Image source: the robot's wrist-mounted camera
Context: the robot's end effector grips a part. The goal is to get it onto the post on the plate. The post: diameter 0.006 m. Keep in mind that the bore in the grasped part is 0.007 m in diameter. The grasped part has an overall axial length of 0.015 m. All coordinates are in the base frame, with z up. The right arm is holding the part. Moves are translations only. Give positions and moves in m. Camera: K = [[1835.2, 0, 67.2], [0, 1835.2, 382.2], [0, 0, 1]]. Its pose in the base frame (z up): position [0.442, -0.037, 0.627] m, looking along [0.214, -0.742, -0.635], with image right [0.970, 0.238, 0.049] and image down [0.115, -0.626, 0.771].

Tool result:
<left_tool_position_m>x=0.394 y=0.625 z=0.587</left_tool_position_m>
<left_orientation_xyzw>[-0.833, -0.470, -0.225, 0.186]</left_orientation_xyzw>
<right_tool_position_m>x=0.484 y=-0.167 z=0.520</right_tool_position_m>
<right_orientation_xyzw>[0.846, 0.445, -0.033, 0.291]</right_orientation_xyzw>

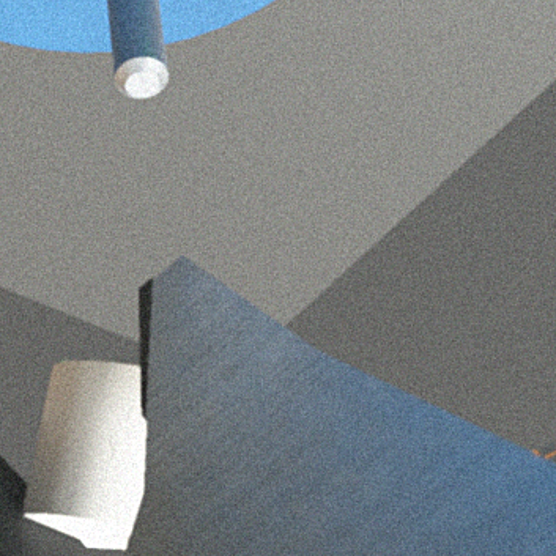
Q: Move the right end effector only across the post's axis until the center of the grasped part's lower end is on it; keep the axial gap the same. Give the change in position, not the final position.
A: x=0.004 y=-0.003 z=0.000

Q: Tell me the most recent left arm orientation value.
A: [-0.833, -0.470, -0.225, 0.186]
